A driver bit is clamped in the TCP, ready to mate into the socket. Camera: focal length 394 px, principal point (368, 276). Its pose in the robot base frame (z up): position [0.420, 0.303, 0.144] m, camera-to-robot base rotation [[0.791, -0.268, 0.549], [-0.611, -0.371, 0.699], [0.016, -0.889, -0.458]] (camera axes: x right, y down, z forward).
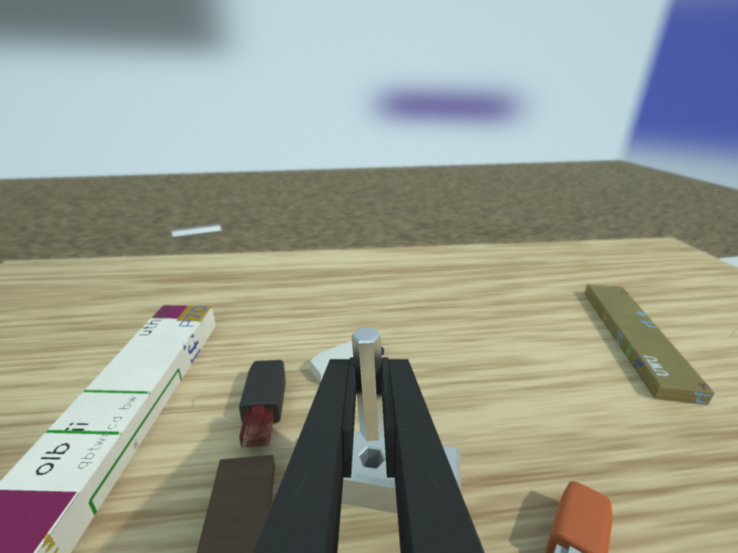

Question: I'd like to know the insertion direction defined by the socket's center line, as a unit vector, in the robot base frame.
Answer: [0.00, 0.00, -1.00]

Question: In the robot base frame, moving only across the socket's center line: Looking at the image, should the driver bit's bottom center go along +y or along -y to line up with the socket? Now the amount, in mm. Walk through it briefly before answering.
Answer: Move right ≈ 0.0 mm, along [0.77, -0.64, 0.00]
Move to the far side ≈ 1.7 mm, along [0.64, 0.77, 0.00]
y: 0.0 × -0.64 + 1.7 × 0.77 = 1.3 mm
Final answer: +y, 1.3 mm

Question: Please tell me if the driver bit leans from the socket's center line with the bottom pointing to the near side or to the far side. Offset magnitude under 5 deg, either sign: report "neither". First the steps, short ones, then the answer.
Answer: If it were straight, the driver bit would be seen about 41° from end-on
It's seen about 39° from end-on
Its rear end leans 41 - 39 = 2° to the near side, so its bottom points to the far side
Final answer: neither

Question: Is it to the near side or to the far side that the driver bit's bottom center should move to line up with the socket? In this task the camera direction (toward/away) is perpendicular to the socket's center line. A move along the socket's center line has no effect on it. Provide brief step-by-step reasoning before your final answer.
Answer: Bottom at (372, 432), socket at (371, 457)
Gap along the axis ≈ 14.9 mm
Pushed straight in, it lands at (371, 460)
Its miss has a component of 3.9 px to the near side
Scale that way ≈ 2.32 px/mm
Offset = 3.9 / 2.32 = 1.7 mm
Final answer: Far side

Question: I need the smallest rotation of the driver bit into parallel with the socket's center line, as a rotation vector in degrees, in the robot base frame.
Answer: [1, 4, 0]

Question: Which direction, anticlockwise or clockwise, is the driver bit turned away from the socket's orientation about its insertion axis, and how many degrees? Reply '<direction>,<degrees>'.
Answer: anticlockwise,10

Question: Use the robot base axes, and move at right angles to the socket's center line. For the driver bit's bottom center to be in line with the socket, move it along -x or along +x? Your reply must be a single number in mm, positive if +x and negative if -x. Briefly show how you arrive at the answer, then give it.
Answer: Move right ≈ 0.0 mm, along [0.77, -0.64, 0.00]
Move to the far side ≈ 1.7 mm, along [0.64, 0.77, 0.00]
x: 0.0 × 0.77 + 1.7 × 0.64 = 1.1 mm
Final answer: 1.1

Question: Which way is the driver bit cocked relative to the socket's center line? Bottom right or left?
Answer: Right

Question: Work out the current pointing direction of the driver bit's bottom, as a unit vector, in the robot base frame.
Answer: [0.07, -0.01, -1.00]

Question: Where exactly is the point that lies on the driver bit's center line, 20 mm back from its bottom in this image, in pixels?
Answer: (369, 391)

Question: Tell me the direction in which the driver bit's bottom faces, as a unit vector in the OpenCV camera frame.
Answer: [0.05, 0.87, 0.49]

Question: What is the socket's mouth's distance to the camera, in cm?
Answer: 16.3 cm

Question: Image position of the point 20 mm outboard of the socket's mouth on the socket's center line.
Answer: (372, 418)

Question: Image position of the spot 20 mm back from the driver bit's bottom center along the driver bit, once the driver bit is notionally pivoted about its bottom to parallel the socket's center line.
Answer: (373, 389)

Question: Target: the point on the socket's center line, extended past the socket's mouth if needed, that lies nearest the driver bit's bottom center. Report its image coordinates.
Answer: (372, 428)

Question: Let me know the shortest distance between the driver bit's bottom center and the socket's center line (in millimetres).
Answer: 1.7 mm
